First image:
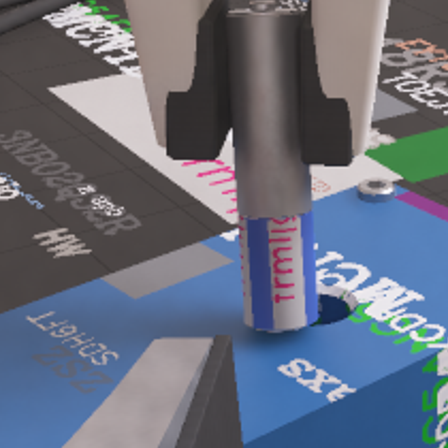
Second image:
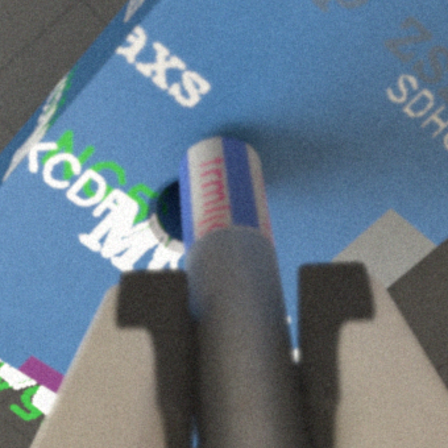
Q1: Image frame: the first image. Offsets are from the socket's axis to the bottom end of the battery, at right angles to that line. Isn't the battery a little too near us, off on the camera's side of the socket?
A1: Yes
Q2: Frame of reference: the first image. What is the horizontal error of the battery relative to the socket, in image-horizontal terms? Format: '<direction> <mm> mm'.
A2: left 4.7 mm
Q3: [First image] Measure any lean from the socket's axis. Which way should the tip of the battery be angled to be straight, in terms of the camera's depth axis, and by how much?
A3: Away from the camera, 13°
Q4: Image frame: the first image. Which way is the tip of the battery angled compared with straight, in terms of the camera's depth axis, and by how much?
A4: Toward the camera, 13°
